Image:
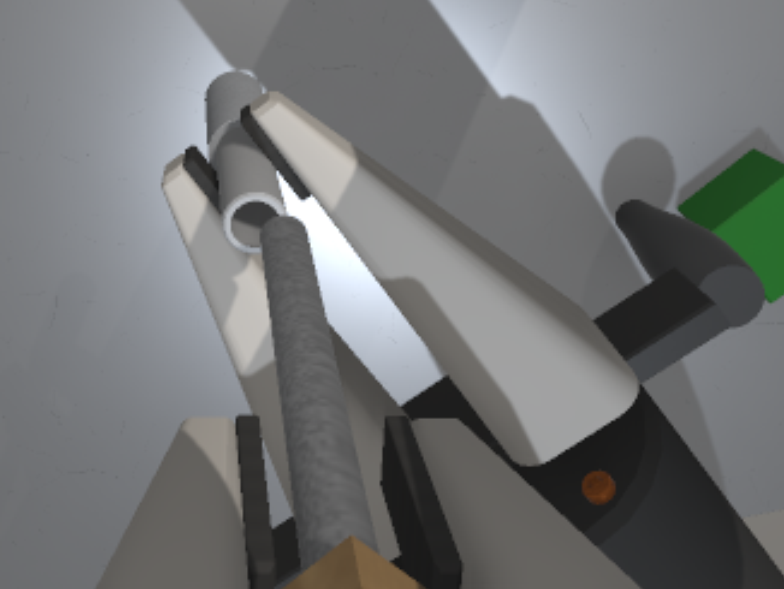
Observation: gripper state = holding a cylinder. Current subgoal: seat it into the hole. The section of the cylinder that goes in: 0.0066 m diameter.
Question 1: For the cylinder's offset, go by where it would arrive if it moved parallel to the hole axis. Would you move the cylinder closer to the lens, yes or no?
No
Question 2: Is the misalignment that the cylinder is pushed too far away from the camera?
No
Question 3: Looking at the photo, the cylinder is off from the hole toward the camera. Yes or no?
Yes
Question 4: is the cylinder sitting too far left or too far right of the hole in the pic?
too far right
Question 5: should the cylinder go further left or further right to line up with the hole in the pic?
further left
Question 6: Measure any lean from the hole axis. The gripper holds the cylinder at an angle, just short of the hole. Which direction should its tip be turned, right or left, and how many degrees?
Left, 2 degrees
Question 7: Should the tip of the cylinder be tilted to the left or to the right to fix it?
The tip should be tilted to the left.
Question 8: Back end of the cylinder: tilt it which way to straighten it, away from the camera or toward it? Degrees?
Toward the camera, 6°
